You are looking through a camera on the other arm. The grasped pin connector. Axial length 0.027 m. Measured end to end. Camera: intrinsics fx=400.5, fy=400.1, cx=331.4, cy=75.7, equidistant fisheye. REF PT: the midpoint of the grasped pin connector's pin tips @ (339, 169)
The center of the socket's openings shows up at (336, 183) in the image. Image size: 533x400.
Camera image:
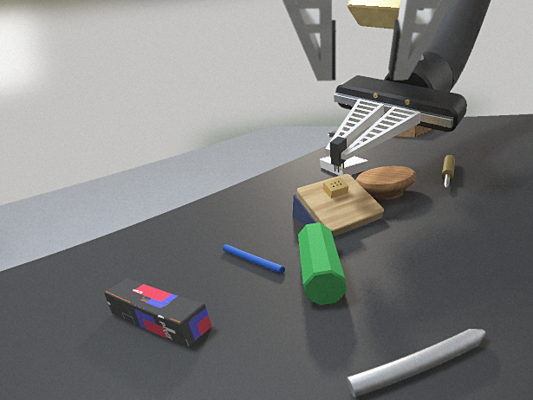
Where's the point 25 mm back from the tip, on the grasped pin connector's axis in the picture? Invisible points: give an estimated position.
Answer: (338, 142)
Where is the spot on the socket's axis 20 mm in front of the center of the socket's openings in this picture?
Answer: (338, 164)
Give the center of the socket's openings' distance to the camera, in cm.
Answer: 33.3 cm
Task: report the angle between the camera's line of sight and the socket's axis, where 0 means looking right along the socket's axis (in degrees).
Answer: 51.0 deg
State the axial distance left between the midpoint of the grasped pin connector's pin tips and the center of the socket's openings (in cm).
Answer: 1.5 cm
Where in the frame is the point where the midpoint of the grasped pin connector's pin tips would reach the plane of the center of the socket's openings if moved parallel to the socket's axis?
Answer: (337, 183)
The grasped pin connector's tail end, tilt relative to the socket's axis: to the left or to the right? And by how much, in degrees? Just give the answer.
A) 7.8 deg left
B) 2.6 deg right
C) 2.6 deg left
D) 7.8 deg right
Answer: A
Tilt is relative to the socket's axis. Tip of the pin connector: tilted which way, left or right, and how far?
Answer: 7.8° to the right
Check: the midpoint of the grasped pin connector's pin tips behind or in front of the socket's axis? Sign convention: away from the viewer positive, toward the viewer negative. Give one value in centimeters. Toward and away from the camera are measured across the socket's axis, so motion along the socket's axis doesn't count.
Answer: 0.1
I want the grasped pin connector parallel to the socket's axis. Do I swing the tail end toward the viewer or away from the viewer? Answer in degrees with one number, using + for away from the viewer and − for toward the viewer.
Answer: -3.3
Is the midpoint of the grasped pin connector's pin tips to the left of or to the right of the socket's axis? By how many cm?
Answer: Right, 0.1 cm
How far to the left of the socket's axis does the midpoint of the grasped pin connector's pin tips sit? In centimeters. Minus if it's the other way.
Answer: -0.1
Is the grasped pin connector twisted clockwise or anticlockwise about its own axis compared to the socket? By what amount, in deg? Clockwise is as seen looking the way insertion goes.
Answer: Hard to tell from this view: somewhere between 3.0 deg anticlockwise and 41.0 deg anticlockwise. A closer look or another angle would help.
